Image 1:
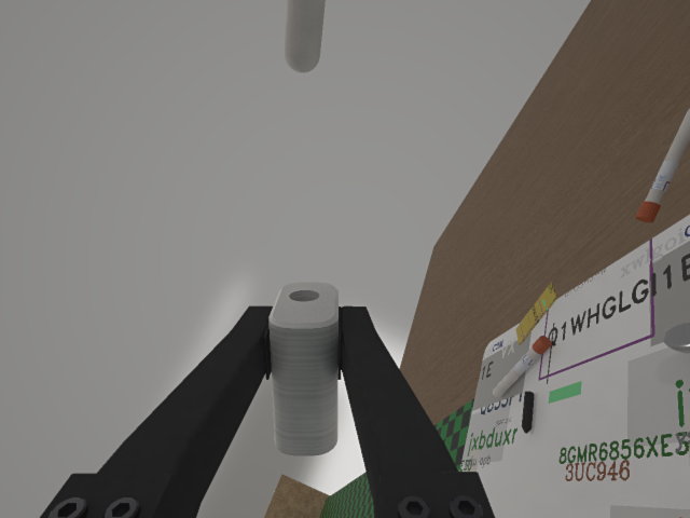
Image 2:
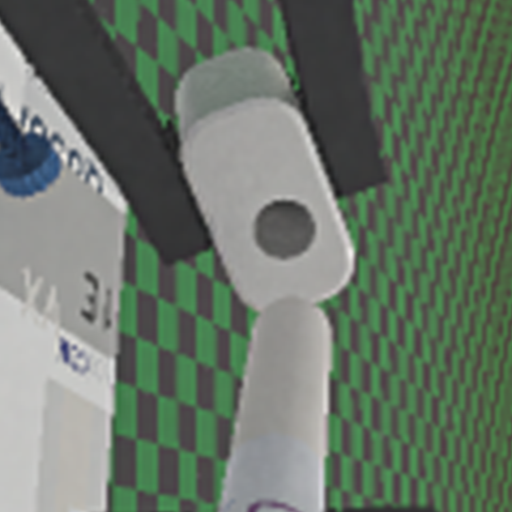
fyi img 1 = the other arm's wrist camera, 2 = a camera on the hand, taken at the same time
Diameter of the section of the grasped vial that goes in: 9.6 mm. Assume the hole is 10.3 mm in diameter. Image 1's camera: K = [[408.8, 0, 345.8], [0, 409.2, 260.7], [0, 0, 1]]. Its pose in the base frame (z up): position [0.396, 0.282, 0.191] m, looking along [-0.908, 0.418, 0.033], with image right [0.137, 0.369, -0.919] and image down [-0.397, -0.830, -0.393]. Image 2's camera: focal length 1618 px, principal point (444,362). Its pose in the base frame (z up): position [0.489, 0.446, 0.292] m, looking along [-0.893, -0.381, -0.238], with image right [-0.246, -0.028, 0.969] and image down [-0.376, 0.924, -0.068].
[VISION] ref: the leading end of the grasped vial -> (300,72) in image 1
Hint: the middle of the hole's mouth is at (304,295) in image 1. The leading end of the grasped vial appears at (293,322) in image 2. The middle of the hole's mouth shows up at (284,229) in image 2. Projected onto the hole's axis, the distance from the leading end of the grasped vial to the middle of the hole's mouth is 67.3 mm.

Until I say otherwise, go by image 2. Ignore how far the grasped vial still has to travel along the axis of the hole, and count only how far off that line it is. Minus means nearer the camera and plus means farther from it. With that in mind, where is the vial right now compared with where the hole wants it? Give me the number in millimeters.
-8.6 mm
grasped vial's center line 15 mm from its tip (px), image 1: (305,8)
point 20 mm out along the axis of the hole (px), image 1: (303,237)
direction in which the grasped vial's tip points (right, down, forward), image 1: [-0.13, 0.94, 0.32]
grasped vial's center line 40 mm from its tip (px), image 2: (277,457)
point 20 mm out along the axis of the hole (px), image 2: (294,266)
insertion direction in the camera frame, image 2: [-0.17, -0.36, 0.92]
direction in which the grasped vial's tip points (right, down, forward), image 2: [-0.05, -0.36, 0.93]
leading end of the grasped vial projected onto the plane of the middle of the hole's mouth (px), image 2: (259,183)
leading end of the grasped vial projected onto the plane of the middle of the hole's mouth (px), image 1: (305,305)

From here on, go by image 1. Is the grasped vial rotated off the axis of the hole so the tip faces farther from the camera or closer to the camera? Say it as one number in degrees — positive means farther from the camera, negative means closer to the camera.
3
